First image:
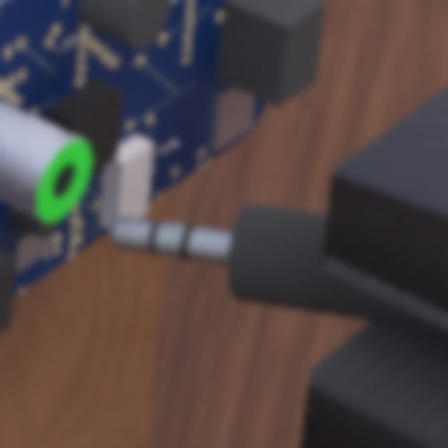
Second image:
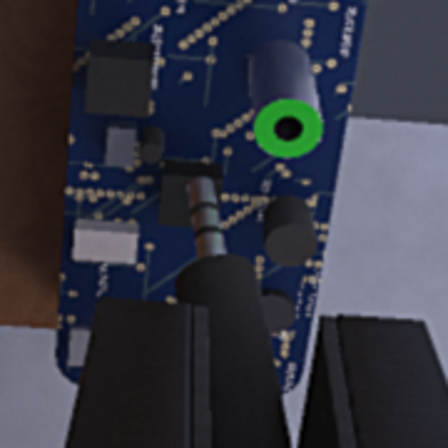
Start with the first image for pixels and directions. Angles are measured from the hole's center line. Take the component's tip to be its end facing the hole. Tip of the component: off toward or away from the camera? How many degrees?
Toward, 6°

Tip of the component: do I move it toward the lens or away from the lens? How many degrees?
Away from the lens, 6°

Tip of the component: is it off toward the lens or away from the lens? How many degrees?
Toward the lens, 6°

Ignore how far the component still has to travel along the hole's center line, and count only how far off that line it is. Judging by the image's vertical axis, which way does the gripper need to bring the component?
Up

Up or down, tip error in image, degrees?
Down 16°

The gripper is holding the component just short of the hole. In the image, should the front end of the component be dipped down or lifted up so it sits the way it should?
up

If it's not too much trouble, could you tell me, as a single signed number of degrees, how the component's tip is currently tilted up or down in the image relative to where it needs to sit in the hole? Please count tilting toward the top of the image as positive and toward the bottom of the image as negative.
-16°

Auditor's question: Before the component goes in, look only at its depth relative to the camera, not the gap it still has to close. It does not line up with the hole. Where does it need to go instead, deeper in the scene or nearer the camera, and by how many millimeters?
Nearer the camera, 14 mm

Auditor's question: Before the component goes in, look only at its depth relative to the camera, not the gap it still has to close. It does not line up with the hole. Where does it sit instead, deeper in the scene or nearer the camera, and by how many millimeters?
Deeper in the scene, 14 mm
